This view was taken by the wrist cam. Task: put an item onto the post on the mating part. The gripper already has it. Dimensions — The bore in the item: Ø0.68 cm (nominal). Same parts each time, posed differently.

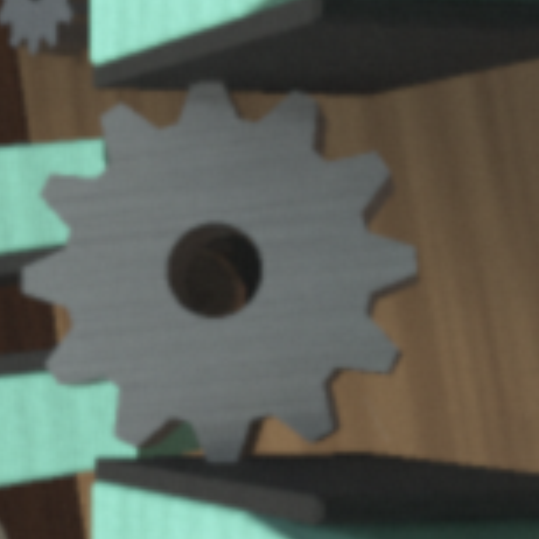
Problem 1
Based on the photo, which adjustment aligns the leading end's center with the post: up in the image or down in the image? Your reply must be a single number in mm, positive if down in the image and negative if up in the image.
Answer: 0.8
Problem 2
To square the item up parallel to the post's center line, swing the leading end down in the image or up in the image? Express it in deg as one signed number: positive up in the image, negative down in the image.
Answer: 2
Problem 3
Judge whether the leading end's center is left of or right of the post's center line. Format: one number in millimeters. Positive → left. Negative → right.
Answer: -2.6
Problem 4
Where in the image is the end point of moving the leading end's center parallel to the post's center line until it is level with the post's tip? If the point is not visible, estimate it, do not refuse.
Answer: (231, 280)
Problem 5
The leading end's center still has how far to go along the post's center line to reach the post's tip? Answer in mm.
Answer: Hard to tell when looking along the axis: roughly 0 to 9 mm. A side view would settle it.

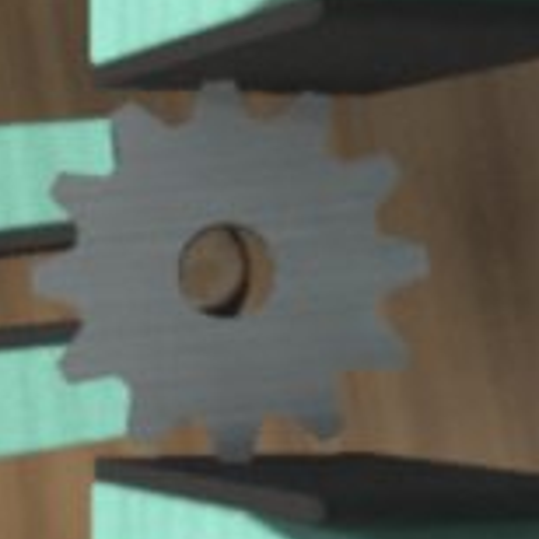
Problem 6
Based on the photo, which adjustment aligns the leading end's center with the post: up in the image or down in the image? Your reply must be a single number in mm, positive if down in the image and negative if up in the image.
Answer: -0.7
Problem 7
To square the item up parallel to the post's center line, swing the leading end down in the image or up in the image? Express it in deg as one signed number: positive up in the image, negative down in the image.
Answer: 0
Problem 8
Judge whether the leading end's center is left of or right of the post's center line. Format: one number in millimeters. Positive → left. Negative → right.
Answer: -0.9
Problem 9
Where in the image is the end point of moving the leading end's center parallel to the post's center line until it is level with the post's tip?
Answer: (217, 275)
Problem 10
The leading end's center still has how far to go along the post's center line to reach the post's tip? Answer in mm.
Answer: Hard to tell when looking along the axis: roughly 0 to 15 mm. A side view would settle it.

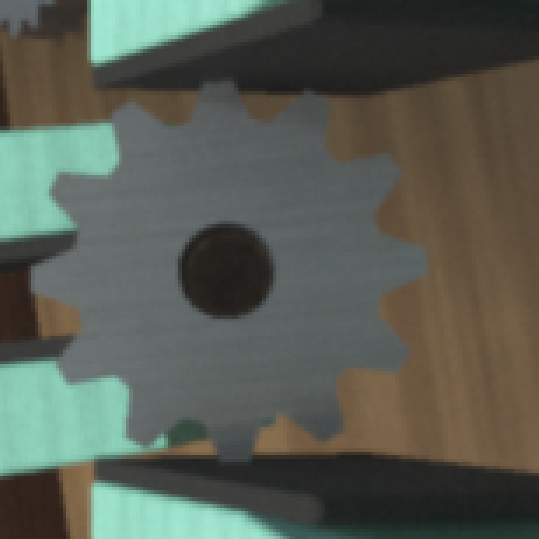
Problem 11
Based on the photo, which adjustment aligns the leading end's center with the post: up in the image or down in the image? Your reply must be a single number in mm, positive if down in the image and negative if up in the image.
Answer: 0.0
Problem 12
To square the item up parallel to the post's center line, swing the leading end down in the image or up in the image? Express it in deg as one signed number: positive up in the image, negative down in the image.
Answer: 0
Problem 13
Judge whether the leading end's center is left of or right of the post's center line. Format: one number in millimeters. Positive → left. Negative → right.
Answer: 0.1
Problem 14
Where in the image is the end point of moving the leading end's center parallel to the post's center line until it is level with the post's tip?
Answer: (226, 274)
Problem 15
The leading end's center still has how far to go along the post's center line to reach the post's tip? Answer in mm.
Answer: Hard to tell when looking along the axis: roughly 0 to 8 mm. A side view would settle it.

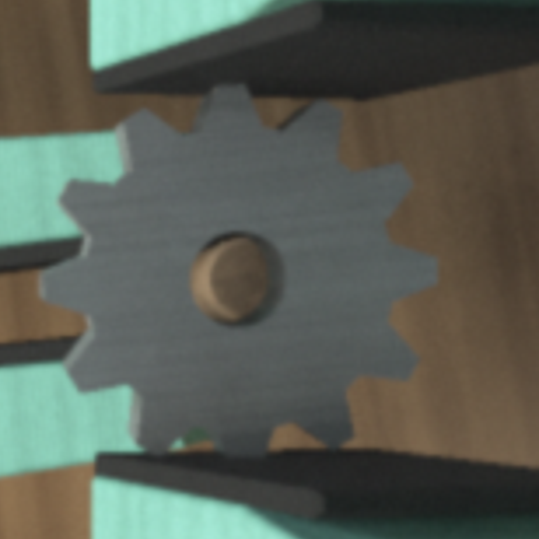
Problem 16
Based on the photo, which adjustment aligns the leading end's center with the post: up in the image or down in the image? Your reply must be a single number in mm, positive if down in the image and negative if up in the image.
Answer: 0.1
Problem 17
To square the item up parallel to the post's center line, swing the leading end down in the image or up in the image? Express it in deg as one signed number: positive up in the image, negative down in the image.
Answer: -2
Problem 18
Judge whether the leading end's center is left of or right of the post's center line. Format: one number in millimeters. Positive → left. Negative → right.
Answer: 2.3
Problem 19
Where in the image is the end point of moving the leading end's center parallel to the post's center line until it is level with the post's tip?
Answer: (215, 277)
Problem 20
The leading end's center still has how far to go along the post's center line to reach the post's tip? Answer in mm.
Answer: Hard to tell when looking along the axis: roughly 0 to 13 mm. A side view would settle it.

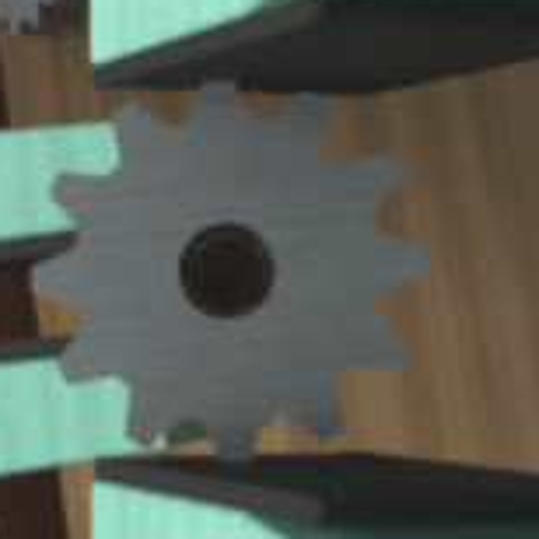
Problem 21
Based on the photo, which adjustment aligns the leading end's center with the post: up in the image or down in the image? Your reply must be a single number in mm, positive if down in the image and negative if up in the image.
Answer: 0.0
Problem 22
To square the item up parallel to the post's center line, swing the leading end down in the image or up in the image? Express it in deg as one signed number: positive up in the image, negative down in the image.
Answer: 0
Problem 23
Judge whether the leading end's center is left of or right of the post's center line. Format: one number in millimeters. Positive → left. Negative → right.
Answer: 0.0
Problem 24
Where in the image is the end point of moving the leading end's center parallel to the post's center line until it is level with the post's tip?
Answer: (226, 274)
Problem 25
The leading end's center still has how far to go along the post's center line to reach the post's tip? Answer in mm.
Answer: Hard to tell when looking along the axis: roughly 0 to 8 mm. A side view would settle it.

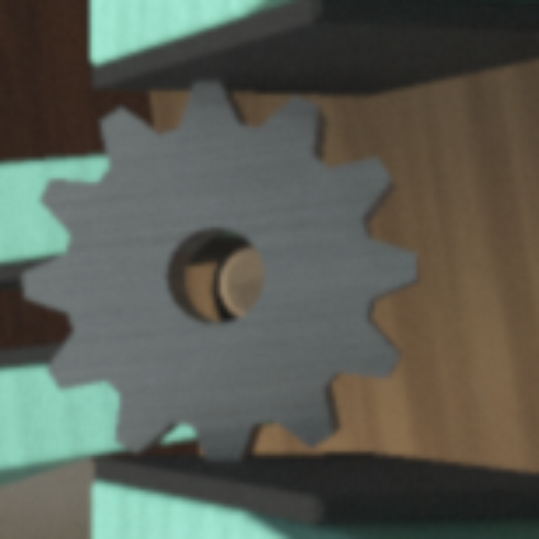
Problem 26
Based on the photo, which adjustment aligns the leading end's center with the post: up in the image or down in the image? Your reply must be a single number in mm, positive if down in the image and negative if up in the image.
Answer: 0.0
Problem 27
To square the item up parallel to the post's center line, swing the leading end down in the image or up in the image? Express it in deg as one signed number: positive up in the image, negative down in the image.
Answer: 0
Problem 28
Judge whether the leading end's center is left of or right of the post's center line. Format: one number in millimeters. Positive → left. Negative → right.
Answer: 0.0
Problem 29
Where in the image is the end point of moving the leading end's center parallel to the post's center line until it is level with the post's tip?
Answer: (257, 284)
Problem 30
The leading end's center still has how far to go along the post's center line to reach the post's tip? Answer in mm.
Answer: Hard to tell when looking along the axis: roughly 13 to 33 mm. A side view would settle it.

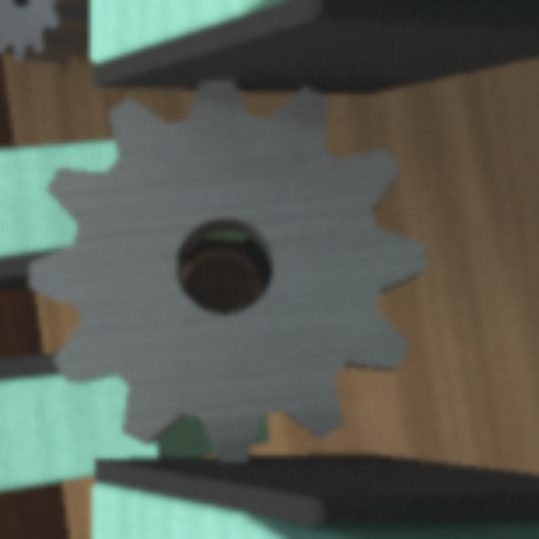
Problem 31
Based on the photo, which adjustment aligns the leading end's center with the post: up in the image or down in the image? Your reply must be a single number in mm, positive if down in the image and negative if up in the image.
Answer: 1.1
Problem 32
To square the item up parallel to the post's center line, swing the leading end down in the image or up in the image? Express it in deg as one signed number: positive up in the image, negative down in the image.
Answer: 2
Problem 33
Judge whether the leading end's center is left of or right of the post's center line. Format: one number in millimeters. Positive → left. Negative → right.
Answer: -0.6
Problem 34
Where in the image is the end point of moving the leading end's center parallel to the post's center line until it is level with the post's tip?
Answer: (227, 277)
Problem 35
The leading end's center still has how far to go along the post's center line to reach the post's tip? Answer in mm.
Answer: Hard to tell when looking along the axis: roughly 0 to 9 mm. A side view would settle it.
